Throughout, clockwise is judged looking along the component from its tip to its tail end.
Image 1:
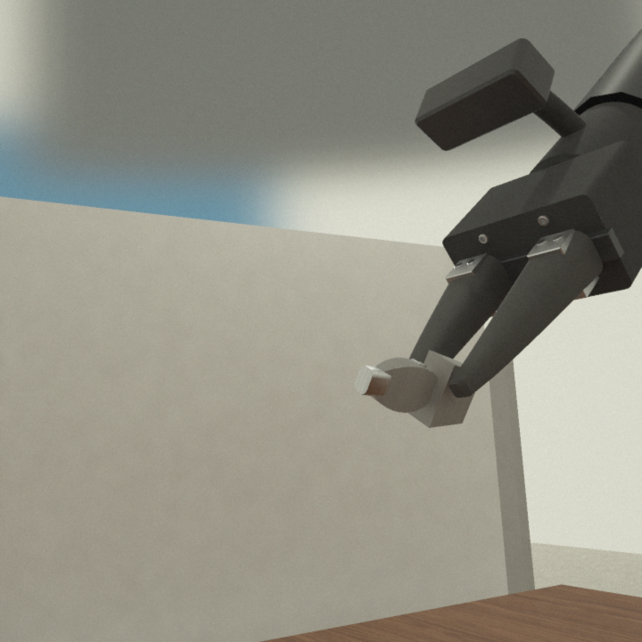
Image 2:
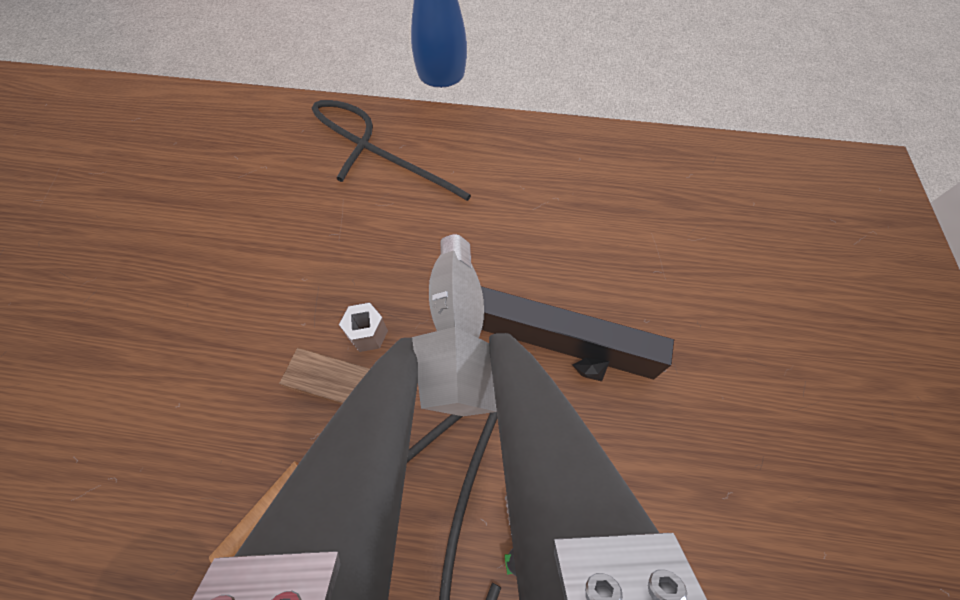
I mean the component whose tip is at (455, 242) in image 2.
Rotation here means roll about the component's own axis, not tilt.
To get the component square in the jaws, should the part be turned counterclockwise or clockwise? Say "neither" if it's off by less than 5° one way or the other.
Counterclockwise

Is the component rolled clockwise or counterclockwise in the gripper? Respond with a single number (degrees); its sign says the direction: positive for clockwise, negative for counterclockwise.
31
